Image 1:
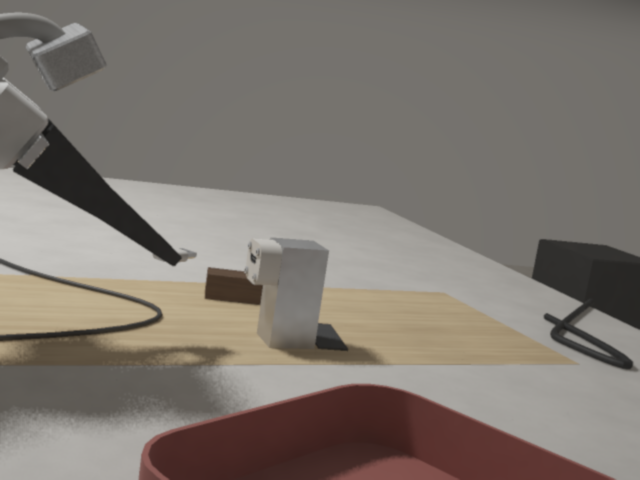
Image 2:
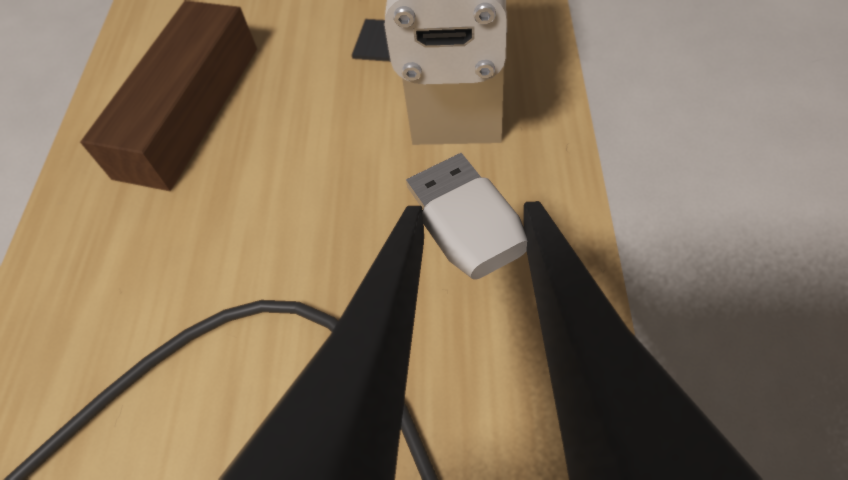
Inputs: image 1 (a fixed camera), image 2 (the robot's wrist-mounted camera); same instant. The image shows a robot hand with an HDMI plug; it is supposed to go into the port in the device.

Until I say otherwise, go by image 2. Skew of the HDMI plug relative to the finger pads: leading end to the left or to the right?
left
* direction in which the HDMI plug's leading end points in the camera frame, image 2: [-0.48, -0.71, 0.51]
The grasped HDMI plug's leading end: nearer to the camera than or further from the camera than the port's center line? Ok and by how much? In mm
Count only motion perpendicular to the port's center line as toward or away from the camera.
0.3 mm nearer
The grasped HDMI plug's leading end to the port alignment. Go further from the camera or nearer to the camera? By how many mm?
0.3 mm further
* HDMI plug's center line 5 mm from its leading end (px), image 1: (184, 254)
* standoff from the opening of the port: 44.8 mm
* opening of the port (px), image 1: (253, 258)
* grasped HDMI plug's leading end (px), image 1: (189, 253)
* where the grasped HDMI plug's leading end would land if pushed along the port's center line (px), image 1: (252, 257)
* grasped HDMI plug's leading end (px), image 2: (434, 171)
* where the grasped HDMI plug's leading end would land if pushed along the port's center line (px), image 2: (440, 36)
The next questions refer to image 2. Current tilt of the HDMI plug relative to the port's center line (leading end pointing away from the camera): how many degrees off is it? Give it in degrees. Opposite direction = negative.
+4.1
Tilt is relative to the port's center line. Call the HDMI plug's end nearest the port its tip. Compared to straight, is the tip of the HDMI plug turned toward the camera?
No
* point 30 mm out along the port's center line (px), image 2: (440, 122)
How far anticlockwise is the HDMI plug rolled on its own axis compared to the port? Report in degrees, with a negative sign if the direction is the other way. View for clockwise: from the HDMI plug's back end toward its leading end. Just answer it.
0.0
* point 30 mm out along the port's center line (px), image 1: (211, 255)
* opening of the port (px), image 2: (444, 37)
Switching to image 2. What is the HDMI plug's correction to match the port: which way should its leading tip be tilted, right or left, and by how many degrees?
Right, 31.5 degrees
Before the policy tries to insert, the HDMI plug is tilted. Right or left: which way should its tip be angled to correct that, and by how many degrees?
Right, 31.5 degrees
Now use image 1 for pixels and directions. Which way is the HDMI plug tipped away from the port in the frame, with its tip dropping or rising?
rising
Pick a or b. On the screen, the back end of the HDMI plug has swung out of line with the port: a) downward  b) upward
a
